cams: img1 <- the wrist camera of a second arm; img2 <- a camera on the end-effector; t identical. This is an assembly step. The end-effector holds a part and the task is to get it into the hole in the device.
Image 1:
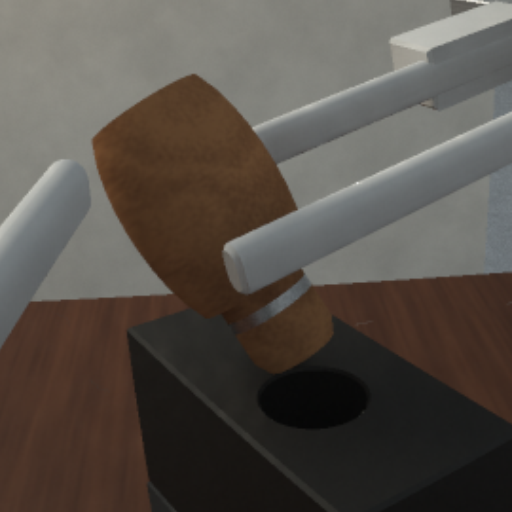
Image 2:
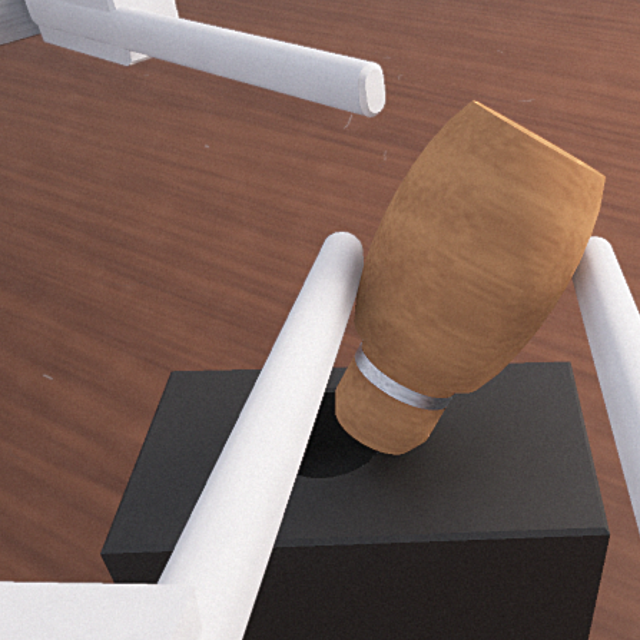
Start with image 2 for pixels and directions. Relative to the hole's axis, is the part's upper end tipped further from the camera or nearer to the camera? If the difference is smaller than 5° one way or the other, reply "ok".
further
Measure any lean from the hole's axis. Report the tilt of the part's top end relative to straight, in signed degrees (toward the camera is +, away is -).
-14°
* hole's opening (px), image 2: (328, 429)
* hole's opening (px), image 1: (313, 396)
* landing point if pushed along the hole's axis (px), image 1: (302, 370)
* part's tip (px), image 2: (374, 426)
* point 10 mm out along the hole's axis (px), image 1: (312, 350)
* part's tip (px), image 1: (301, 352)
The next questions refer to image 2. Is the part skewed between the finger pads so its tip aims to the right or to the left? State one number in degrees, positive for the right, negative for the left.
-28
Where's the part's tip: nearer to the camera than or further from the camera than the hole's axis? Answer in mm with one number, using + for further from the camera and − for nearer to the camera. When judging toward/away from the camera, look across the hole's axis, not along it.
-4.9
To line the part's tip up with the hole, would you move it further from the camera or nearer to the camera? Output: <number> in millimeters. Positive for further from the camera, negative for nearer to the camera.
+4.9
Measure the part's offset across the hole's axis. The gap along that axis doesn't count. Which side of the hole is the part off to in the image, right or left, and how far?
Right, 8.0 mm
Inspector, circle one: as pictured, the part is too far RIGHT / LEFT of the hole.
Right
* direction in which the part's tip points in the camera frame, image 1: [0.53, 0.84, 0.13]
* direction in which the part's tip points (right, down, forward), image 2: [-0.49, 0.84, 0.24]
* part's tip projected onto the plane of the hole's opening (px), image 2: (375, 443)
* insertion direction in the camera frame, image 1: [-0.01, 0.92, 0.38]
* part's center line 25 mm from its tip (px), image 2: (443, 306)
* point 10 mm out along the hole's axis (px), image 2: (322, 390)
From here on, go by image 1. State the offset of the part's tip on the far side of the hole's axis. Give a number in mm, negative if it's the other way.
+9.1
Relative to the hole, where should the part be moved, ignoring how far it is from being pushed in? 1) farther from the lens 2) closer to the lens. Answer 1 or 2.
2
